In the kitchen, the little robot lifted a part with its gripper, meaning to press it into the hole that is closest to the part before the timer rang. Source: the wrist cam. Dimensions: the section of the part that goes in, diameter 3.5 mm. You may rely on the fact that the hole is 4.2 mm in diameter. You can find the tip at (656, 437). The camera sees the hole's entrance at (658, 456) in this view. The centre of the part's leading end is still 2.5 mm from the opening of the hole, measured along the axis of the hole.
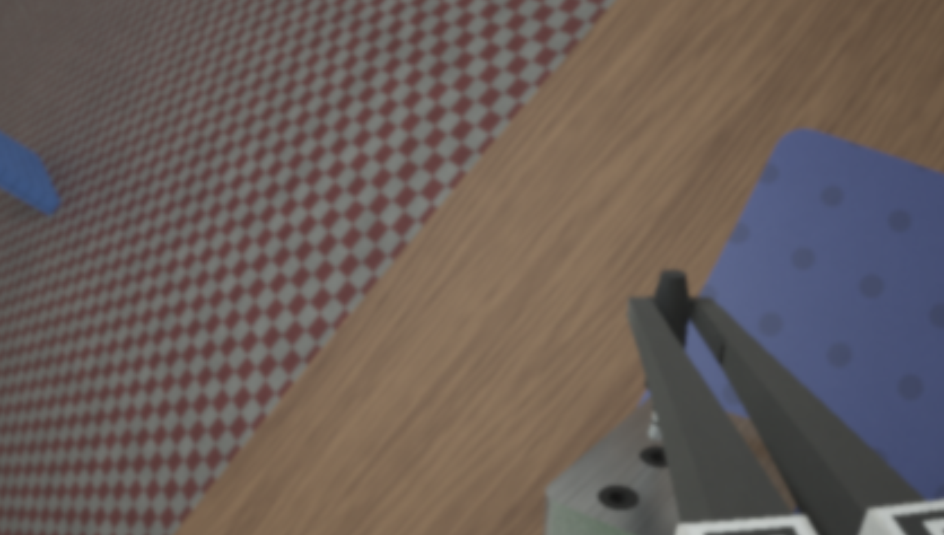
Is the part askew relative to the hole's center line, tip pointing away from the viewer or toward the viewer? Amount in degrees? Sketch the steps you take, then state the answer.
Tip at (656, 437)
30 mm back along its center line: (669, 321)
If it were straight, that would be at (671, 321)
The difference has a component of 0.4 px away from the viewer
At about 1.79 px/mm, that's 0.4 / 1.79 = 0.2 mm
Its back end leans asin(0.2 / 30) = 0° that way
Answer: 0 degrees

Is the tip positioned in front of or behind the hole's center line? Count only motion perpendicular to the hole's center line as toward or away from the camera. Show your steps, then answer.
Tip at (656, 437), hole at (658, 456)
Gap along the axis ≈ 2.5 mm
Pushed straight in, it lands at (655, 446)
Its miss has a component of 9.9 px away from the viewer
Scale that way ≈ 2.28 px/mm
Offset = 9.9 / 2.28 = 4.3 mm
Answer: Behind

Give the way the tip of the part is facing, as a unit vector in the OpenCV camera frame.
[0.02, 0.93, 0.38]

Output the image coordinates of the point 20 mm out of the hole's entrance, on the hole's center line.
(669, 381)

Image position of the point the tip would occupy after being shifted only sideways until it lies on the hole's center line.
(659, 447)
